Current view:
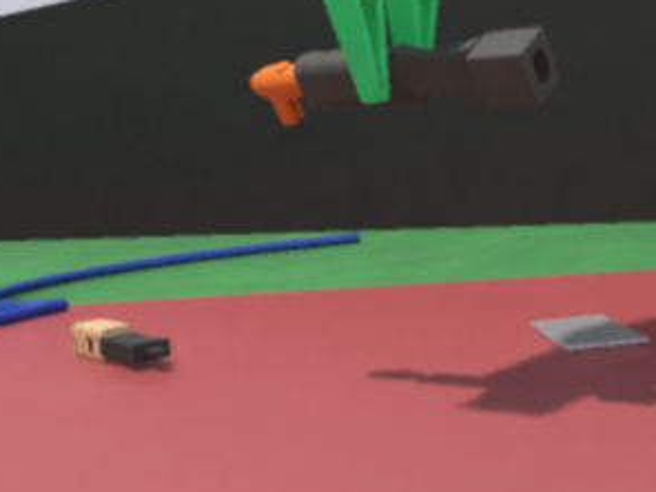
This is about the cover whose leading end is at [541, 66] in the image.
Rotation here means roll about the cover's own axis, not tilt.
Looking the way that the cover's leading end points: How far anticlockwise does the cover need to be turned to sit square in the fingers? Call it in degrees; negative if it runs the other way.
26.9
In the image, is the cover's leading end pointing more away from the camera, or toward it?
toward
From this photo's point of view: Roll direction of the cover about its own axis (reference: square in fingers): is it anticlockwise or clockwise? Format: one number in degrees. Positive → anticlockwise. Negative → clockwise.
26.9
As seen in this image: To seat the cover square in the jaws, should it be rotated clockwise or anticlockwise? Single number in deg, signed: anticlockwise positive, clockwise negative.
-26.9
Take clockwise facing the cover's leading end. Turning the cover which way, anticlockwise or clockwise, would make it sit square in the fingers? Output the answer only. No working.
clockwise
